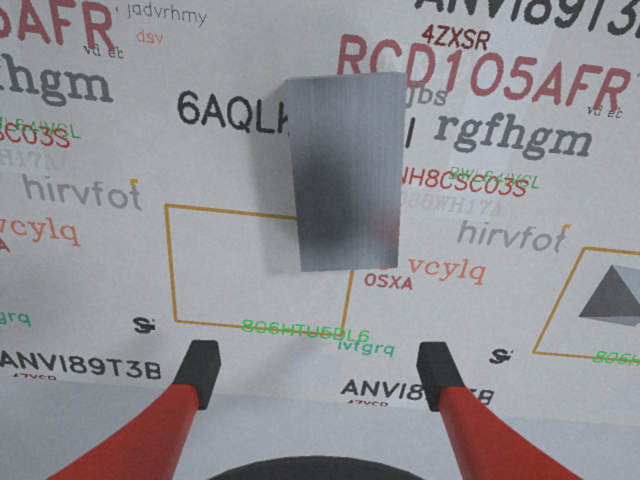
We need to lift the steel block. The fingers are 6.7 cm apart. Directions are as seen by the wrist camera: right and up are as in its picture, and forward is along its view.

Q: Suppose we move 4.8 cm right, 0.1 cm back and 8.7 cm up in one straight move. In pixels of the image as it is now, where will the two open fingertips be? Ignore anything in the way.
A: [362, 95] and [560, 96]

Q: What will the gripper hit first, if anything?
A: The steel block

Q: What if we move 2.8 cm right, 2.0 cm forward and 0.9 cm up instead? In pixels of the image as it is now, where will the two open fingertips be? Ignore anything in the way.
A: [304, 313] and [473, 314]

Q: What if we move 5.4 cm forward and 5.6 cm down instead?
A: [250, 433] and [387, 434]

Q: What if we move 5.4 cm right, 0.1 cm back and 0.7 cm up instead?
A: [378, 333] and [577, 335]
